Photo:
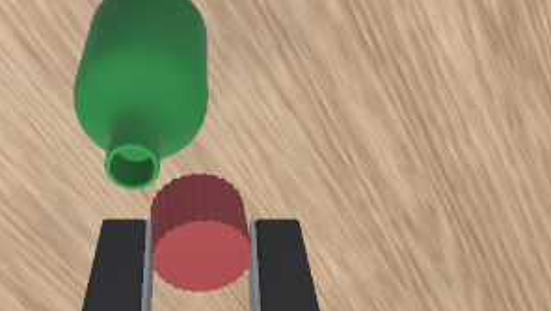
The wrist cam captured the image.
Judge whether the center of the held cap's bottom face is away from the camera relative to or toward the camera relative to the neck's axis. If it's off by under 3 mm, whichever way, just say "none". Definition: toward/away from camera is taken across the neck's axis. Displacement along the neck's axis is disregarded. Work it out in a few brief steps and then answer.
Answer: Leading end at (197, 210), neck at (132, 168)
Gap along the axis ≈ 31.6 mm
Pushed straight on, it lands at (197, 123)
Its miss has a component of 49.1 px toward the camera
Scale that way ≈ 3.61 px/mm
Offset = 49.1 / 3.61 = 13.6 mm
Answer: toward
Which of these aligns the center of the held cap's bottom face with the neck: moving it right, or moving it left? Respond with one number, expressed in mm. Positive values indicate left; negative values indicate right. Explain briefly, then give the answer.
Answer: Leading end at (197, 210), neck at (132, 168)
Gap along the axis ≈ 31.6 mm
Pushed straight on, it lands at (197, 123)
Its miss has a component of 62.1 px right
Scale that way ≈ 4.31 px/mm
Offset = 62.1 / 4.31 = 14.4 mm
Answer: 14.4
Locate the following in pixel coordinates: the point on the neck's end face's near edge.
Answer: (133, 144)
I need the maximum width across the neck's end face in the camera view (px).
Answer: 56
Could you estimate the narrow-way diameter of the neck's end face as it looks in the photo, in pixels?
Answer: 45
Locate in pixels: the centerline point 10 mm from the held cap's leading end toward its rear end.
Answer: (200, 246)
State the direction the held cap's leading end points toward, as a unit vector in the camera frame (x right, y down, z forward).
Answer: [-0.07, -0.67, 0.74]
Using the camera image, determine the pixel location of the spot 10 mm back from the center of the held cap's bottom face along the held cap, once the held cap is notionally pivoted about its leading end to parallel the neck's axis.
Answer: (196, 244)
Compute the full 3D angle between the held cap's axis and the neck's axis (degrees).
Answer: 5
